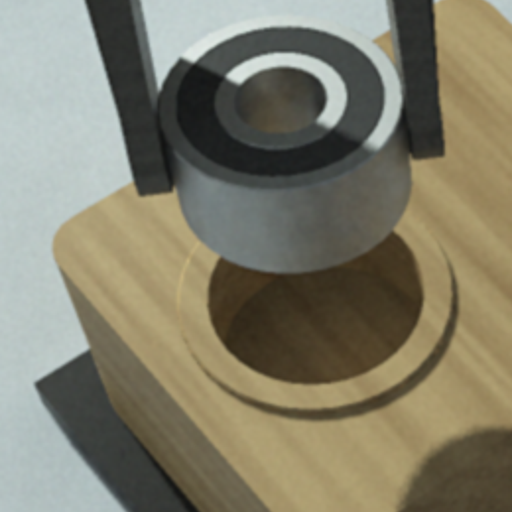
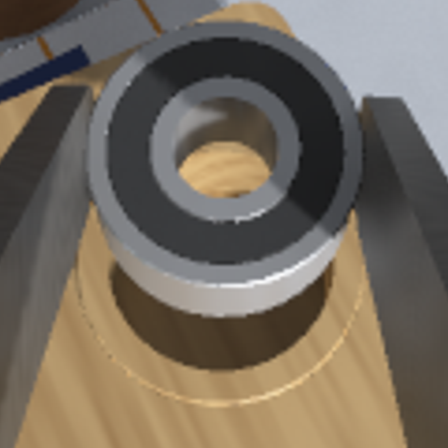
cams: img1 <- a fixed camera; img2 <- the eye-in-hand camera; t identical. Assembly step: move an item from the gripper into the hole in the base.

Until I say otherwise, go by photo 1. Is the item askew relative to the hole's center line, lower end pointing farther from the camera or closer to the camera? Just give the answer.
closer
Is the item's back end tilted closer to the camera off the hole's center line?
no
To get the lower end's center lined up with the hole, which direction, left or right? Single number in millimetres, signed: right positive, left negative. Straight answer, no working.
0.0
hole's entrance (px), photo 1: (316, 293)
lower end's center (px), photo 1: (295, 183)
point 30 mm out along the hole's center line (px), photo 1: (293, 171)
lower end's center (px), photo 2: (224, 187)
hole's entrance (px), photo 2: (221, 256)
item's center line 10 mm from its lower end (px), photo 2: (224, 163)
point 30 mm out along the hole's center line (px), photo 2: (224, 180)
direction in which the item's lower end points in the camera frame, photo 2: [-0.04, 0.43, 0.90]
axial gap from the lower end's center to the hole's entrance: 27.4 mm
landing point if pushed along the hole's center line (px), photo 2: (221, 256)
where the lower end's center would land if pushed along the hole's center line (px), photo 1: (316, 293)
